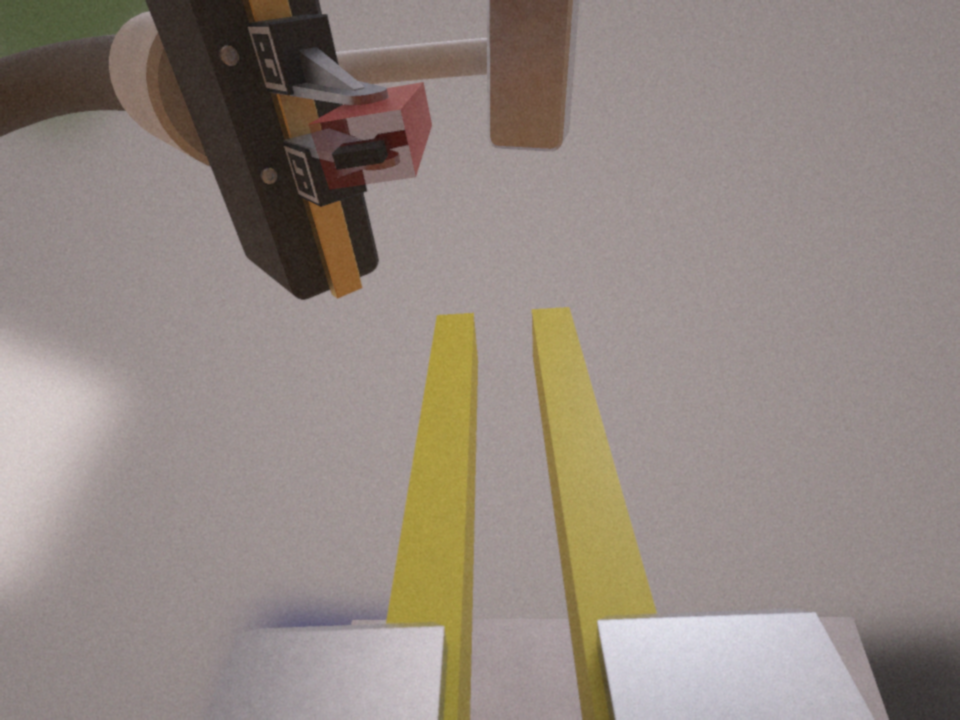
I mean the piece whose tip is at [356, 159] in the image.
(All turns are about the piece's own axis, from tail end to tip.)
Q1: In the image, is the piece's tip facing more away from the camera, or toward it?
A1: Toward
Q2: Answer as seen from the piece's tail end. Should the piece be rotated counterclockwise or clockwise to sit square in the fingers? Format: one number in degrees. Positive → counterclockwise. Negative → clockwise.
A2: 3
